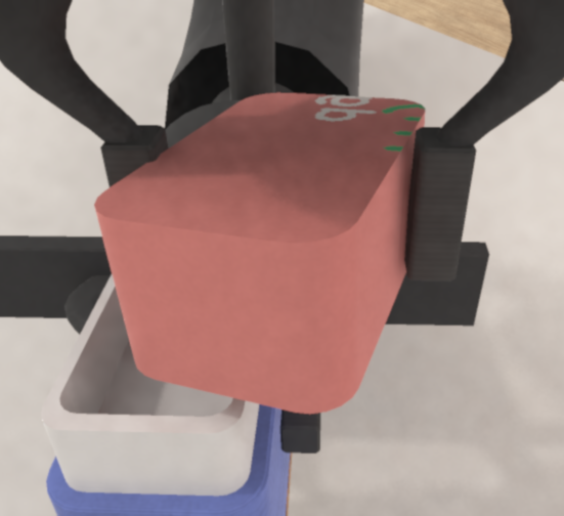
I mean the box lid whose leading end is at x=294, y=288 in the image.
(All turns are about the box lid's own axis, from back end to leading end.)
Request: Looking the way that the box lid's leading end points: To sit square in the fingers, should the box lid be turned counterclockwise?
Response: Yes

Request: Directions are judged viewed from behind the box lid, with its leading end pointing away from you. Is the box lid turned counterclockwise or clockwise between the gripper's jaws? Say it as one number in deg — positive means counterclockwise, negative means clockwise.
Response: -18

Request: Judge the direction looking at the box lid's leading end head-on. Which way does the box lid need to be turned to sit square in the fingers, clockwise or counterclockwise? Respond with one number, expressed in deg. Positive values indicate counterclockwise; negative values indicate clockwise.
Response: -18

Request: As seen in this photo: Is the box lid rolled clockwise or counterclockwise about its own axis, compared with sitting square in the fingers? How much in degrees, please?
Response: Clockwise, 18°

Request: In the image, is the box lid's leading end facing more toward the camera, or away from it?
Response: Away
